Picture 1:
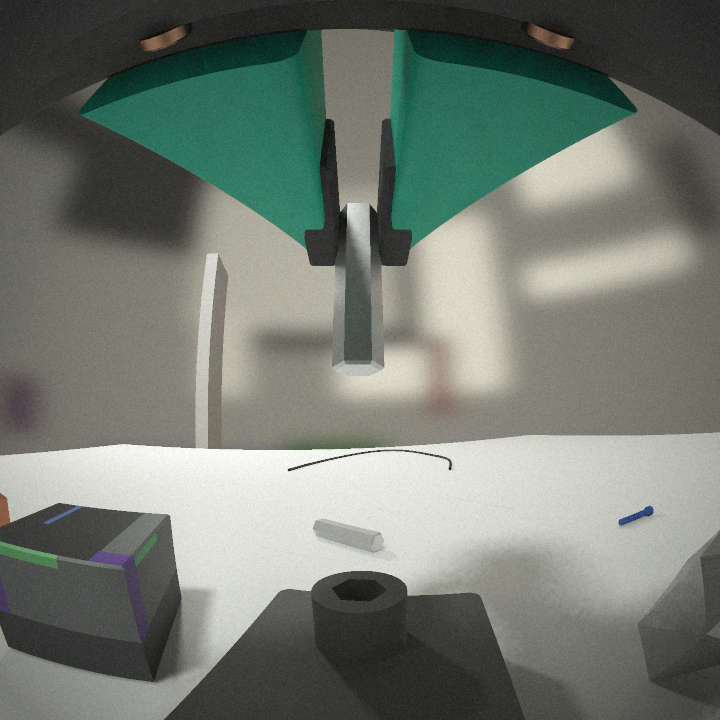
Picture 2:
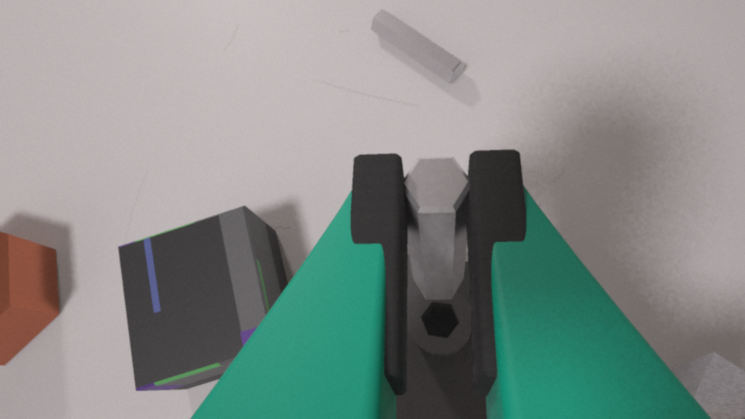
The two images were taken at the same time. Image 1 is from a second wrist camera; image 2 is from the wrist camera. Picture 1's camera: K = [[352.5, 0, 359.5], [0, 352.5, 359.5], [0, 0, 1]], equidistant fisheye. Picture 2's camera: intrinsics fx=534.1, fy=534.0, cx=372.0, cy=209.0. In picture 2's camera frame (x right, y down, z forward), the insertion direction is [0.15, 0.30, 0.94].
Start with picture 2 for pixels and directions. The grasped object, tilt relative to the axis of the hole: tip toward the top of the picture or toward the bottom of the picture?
Down
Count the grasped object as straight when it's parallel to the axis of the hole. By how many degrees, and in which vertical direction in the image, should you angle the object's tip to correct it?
9° up
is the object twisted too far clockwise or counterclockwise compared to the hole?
counterclockwise
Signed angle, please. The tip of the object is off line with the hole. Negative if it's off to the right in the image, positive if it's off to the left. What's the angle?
2°
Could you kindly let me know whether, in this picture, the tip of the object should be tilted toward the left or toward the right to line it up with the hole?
The tip should be tilted toward the right.
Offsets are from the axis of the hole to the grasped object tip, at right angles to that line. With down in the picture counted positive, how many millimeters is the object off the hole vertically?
-3.1 mm
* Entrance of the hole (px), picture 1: (359, 589)
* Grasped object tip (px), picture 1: (358, 370)
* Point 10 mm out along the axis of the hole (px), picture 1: (357, 536)
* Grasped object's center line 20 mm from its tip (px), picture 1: (358, 269)
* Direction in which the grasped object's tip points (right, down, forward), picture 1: [0.00, 0.95, -0.32]
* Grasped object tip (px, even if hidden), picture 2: (438, 279)
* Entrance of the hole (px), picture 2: (439, 319)
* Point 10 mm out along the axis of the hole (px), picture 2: (438, 314)
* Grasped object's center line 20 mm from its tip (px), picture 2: (437, 232)
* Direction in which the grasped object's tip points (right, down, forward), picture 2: [0.12, 0.45, 0.88]
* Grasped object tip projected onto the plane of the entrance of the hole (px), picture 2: (442, 306)
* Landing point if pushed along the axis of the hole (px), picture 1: (363, 581)
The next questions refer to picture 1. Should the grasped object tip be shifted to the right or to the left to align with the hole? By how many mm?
0.8 mm left
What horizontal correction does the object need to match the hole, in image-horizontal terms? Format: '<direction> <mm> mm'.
left 0.8 mm
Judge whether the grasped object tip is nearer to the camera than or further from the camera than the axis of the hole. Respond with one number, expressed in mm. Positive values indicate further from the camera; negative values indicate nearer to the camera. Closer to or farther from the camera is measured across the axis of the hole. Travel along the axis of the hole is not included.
3.1
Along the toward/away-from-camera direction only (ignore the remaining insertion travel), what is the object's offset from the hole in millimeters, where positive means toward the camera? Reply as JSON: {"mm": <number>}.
{"mm": -3.1}
